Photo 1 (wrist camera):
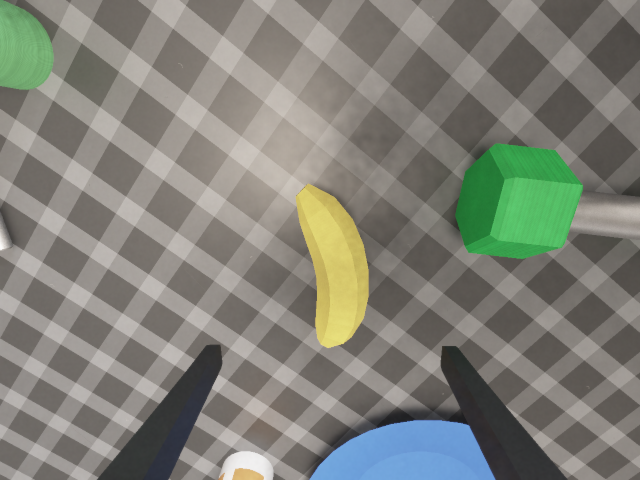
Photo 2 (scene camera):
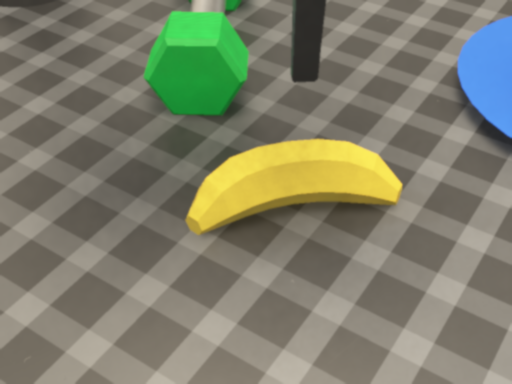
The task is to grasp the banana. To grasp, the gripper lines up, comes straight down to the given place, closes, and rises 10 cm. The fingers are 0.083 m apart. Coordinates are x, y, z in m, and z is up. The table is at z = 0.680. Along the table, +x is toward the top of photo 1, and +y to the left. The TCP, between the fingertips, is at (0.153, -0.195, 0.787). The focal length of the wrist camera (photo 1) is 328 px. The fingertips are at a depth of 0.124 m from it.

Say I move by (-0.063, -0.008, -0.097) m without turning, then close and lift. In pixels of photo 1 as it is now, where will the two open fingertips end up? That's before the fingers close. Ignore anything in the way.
(282, 346) and (398, 347)

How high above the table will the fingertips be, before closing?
0.009 m

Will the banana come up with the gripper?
No
